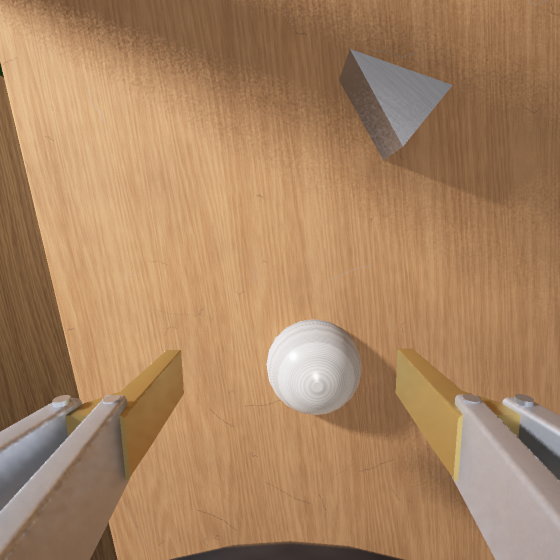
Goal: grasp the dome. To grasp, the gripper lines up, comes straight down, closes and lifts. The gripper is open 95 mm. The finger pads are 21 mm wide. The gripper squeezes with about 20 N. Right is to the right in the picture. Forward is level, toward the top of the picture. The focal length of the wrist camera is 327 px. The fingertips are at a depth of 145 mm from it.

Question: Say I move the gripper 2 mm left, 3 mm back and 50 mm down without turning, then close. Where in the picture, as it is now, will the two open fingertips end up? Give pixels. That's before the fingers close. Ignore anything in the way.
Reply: (205, 339) and (364, 338)

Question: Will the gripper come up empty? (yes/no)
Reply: yes
